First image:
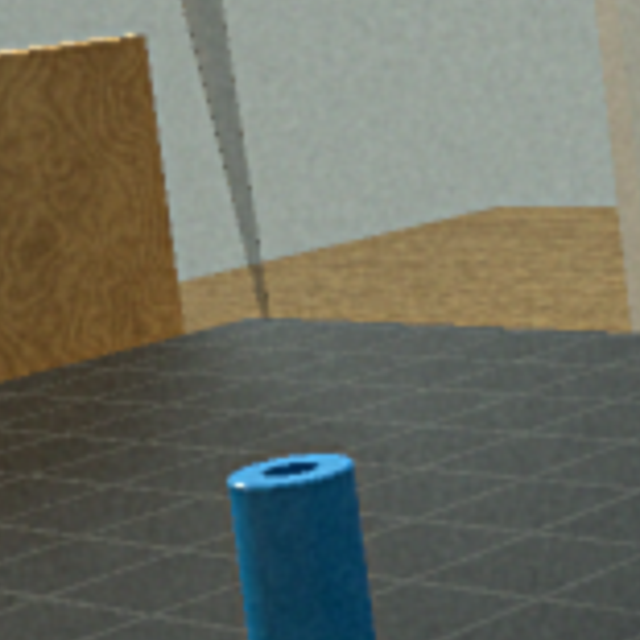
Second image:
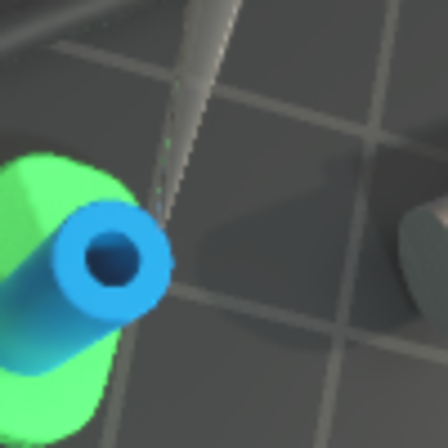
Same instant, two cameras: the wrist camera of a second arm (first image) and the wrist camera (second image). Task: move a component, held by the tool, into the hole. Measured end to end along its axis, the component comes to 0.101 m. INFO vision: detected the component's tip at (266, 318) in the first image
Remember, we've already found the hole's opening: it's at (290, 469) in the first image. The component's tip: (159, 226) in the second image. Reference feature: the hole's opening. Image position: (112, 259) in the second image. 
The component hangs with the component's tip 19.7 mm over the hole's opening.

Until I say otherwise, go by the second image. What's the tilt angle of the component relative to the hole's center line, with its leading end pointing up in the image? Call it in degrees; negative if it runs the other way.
-16
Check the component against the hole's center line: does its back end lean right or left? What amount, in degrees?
Left, 9°
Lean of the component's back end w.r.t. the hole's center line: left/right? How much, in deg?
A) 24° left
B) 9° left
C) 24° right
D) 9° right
B
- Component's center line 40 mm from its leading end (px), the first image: (207, 27)
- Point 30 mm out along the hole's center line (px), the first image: (261, 238)
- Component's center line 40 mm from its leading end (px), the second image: (206, 29)
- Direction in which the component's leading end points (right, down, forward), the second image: [-0.17, 0.44, 0.88]
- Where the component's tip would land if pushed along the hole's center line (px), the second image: (117, 258)
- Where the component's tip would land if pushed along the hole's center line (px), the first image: (286, 469)
